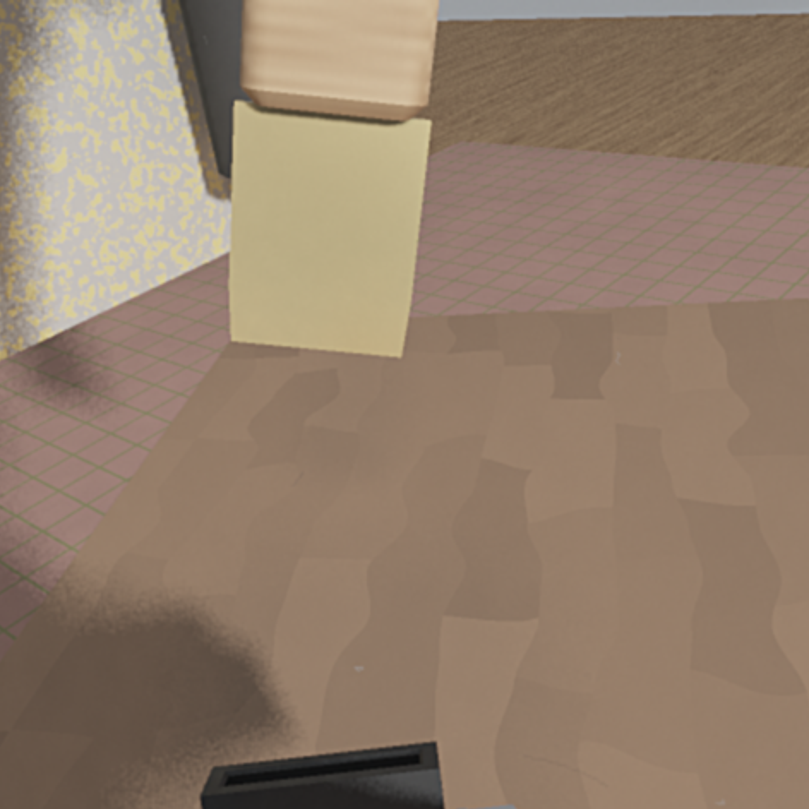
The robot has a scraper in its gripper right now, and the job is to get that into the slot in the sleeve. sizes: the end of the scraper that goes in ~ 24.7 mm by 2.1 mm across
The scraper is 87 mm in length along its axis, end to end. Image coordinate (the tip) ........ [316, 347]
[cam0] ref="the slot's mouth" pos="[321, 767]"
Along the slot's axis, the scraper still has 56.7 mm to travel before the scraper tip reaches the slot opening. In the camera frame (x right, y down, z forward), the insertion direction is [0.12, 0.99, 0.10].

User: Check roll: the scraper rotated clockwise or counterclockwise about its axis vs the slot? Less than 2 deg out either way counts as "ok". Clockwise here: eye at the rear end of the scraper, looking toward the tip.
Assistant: ok

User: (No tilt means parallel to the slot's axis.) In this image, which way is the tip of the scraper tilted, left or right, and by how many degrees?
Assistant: Left, 10 degrees

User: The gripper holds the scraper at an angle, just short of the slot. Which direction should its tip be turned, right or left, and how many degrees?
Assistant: Right, 10 degrees

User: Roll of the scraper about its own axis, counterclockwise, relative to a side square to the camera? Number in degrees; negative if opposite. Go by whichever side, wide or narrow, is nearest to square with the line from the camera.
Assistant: -3

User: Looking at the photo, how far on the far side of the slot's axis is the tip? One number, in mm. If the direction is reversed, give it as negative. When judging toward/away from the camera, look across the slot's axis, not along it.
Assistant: 9.0

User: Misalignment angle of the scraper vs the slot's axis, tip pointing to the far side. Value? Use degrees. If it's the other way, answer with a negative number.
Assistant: 21
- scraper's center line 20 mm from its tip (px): [327, 203]
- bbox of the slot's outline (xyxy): [222, 750, 419, 785]
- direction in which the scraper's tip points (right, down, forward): [-0.10, 0.90, 0.42]
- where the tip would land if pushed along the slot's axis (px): [367, 735]
